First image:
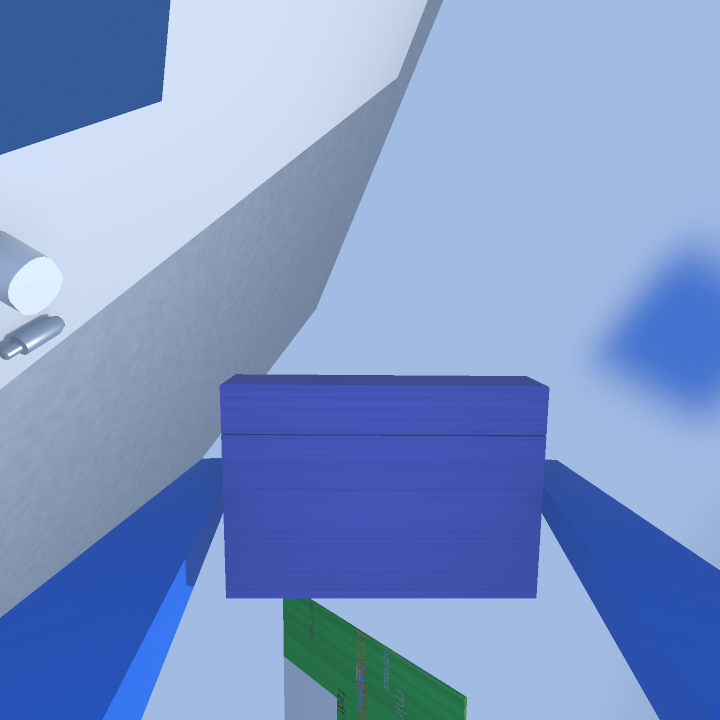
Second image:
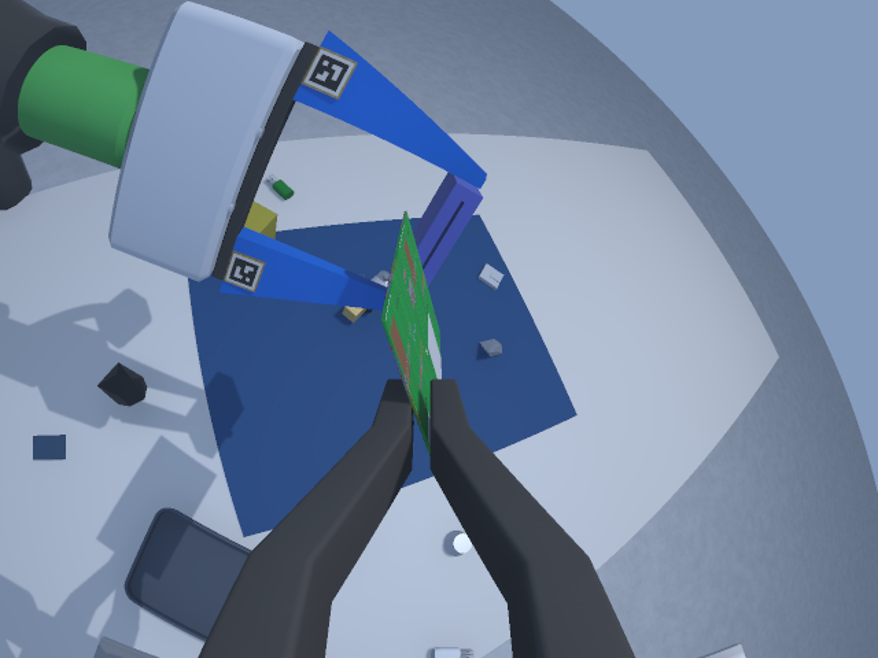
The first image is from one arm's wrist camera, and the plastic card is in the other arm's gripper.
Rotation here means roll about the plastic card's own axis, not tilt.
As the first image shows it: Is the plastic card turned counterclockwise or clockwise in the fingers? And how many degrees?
Clockwise, 14 degrees
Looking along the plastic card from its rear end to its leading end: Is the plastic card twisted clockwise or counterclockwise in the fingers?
Counterclockwise
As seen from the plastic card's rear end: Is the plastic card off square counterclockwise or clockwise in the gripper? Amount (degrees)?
Counterclockwise, 14 degrees
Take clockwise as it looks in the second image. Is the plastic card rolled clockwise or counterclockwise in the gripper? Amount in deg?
Counterclockwise, 14 degrees
